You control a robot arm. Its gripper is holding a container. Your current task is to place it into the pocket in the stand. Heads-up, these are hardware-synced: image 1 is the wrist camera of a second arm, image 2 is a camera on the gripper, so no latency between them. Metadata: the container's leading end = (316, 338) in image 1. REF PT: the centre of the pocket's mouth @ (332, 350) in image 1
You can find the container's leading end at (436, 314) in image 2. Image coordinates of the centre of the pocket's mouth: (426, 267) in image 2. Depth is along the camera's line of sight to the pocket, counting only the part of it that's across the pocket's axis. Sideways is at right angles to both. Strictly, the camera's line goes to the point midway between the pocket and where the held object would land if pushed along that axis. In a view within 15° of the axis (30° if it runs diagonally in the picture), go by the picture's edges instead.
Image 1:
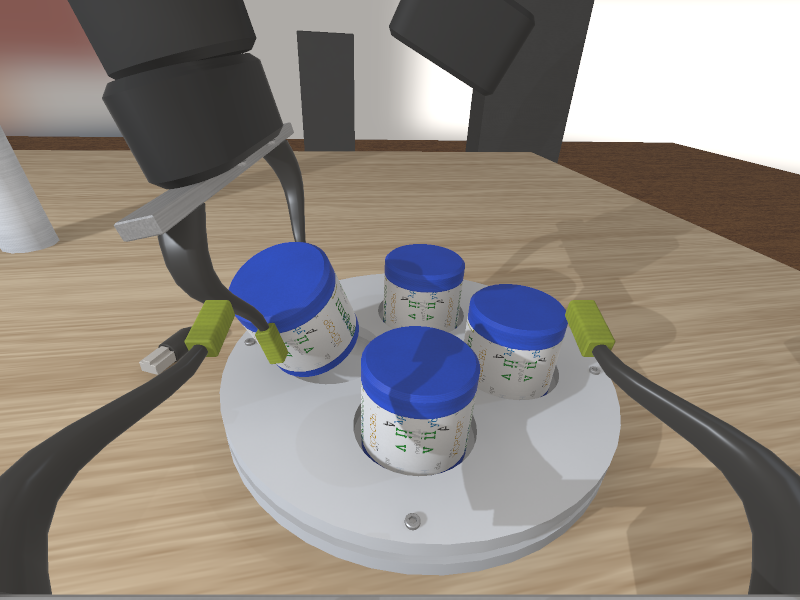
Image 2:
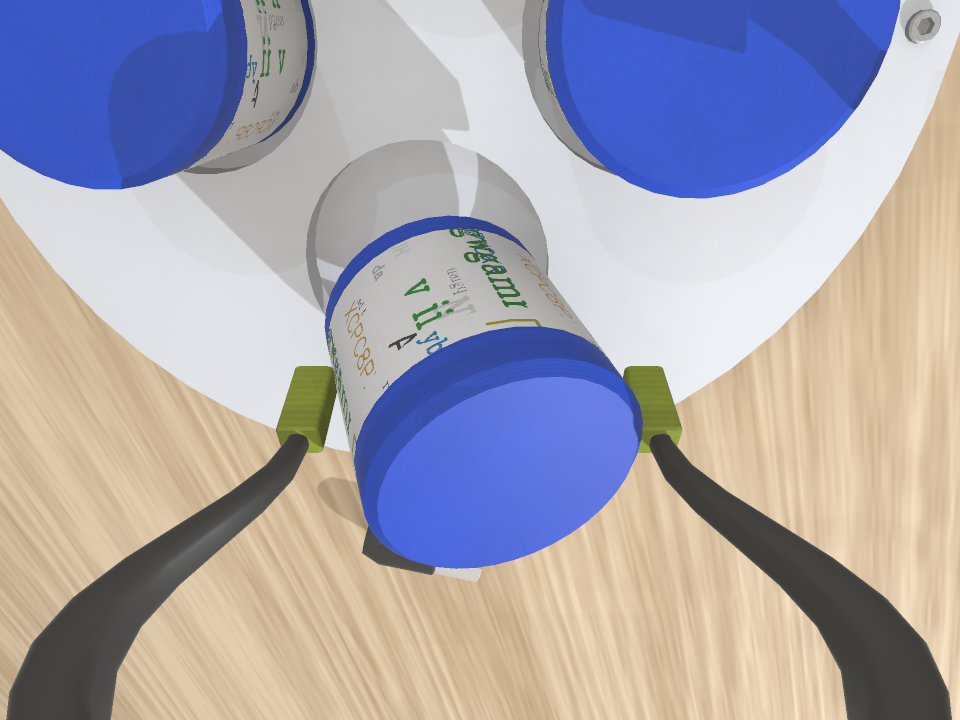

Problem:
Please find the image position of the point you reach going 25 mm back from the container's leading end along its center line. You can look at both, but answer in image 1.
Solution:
(299, 312)
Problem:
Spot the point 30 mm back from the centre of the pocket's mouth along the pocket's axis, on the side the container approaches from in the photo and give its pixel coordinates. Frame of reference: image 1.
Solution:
(330, 306)
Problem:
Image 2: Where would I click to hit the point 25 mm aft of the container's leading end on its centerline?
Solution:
(467, 381)
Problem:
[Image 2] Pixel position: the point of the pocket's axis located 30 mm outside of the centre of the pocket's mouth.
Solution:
(407, 313)
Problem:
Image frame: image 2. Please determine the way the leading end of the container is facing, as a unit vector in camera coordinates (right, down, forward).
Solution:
[-0.30, -0.61, 0.73]
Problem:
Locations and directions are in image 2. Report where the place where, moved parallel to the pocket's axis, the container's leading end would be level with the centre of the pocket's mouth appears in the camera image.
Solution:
(440, 299)
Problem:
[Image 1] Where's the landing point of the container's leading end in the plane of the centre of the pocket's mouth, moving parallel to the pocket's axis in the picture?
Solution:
(317, 352)
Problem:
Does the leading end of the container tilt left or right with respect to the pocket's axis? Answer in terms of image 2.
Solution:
left
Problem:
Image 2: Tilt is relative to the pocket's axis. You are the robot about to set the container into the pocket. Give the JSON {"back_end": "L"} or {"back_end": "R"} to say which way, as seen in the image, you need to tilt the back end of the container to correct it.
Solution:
{"back_end": "L"}
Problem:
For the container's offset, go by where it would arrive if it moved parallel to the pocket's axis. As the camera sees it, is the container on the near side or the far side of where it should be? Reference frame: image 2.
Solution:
the far side
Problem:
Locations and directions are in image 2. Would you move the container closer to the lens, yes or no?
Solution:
Yes
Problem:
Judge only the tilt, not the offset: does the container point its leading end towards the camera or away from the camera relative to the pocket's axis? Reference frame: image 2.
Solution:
towards
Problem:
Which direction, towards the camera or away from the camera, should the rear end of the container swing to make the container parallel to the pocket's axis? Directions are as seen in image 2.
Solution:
towards
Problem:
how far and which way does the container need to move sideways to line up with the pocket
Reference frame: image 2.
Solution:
5.8 mm left
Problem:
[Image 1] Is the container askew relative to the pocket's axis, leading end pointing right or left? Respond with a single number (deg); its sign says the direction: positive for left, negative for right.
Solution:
-18
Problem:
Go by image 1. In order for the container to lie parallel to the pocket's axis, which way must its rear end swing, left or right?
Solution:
right
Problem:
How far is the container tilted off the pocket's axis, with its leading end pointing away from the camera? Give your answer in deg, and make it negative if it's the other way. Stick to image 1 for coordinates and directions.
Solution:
17
